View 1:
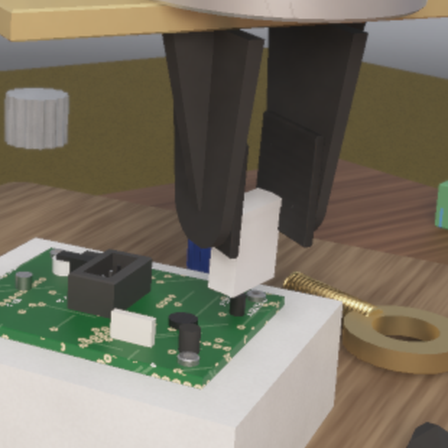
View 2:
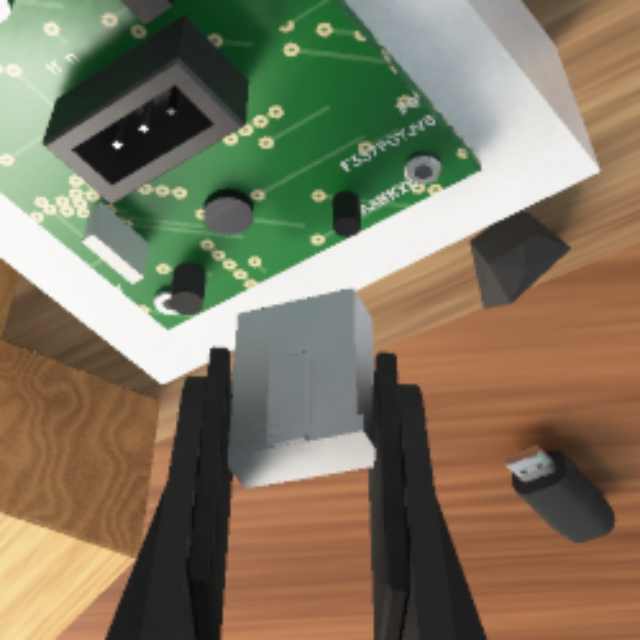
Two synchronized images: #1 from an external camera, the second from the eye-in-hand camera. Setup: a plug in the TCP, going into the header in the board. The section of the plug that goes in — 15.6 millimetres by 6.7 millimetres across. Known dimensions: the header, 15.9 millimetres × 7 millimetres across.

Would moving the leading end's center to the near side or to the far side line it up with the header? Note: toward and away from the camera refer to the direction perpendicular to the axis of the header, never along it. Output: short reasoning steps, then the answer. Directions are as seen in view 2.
View 2: leading end at [304, 314], header at [142, 137]
View 1: leading end at [241, 283], header at [111, 264]
Let g be the gap along the axis, d the offset away from view 2's camera, and s the offset to the right in view 2
s ≈ 21.2 mm
In view 2 it looks 18.1 mm out along the axis: 0.66 g + 0.75 d - 0.1 s = 18.1
In view 1 it looks -2.7 mm out along the axis: 0.94 g - 0.32 d + 0.13 s = -2.7
Solving: g = 2.6 mm, d = 24.7 mm
Answer: near side

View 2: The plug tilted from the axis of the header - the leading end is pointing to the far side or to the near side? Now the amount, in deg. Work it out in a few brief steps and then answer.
Leading end at [304, 314]
10 mm back along its center line: [303, 384]
If it were straight, that would be at [304, 381]
The difference has a component of 4.0 px to the far side
At about 5.37 px/mm, that's 4.0 / 5.37 = 0.7 mm
Its rear end leans asin(0.7 / 10) = 4° that way, so its leading end points to the near side
Answer: near side, 4°

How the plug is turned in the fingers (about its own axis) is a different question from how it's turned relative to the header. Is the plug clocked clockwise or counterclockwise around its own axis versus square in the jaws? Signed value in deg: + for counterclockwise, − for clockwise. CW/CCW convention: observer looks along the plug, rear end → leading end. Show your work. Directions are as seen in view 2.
Across its leading end, its midline runs from [248, 326] to [362, 301]
Square in the fingers, that would run from [243, 312] to [366, 316]
So it's rolled about 23° counterclockwise
Answer: 23

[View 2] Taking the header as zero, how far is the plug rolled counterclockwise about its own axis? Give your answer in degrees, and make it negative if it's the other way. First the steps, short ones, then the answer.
Across its leading end, its midline runs from [248, 326] to [362, 301]
Matched to the header, that would run from [256, 335] to [355, 292]
So it's rolled about 15° clockwise
Answer: -15
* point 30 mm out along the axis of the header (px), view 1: [116, 142]
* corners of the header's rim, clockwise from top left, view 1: [82, 271], [112, 252], [138, 258], [109, 277]
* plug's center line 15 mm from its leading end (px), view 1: [247, 220]
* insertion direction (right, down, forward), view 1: [-0.02, 0.97, 0.22]
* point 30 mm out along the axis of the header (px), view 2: [99, 352]
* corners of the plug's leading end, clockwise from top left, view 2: [237, 311], [353, 285], [371, 316], [258, 341]
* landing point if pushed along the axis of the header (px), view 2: [304, 298]
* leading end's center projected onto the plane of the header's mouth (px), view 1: [240, 294]
